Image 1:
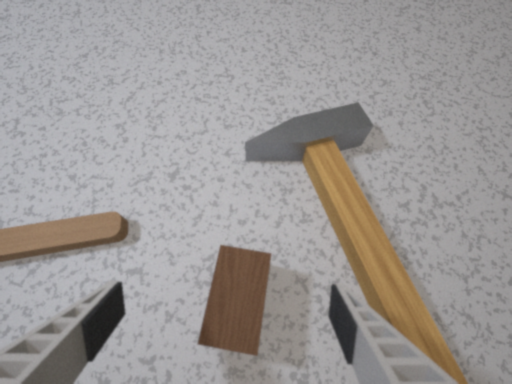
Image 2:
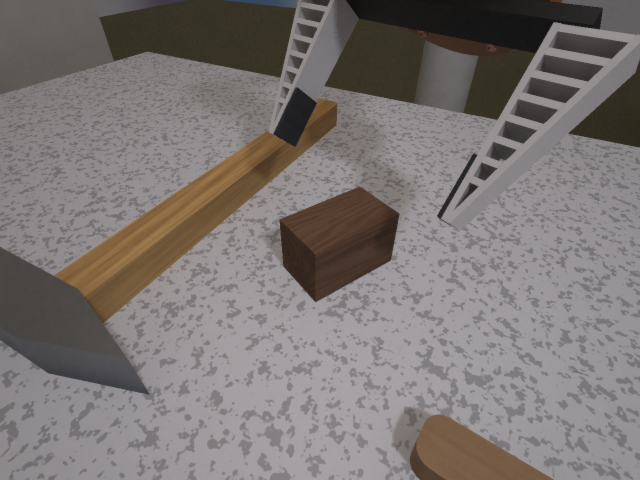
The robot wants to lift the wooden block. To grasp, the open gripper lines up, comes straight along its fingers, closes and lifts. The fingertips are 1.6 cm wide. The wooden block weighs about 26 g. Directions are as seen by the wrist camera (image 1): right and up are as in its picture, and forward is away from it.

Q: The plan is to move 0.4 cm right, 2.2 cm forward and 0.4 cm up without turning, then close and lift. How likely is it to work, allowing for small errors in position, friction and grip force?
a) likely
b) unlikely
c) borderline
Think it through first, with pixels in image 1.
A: Open fingertips: (154, 272) and (324, 274)
Their height above the table: 3.6 cm
Way in: clear.
The fingers overlap it by 0.1 cm from their tips.
They meet a corner or a slope.
That's too steep for friction to hold.
Answer: b
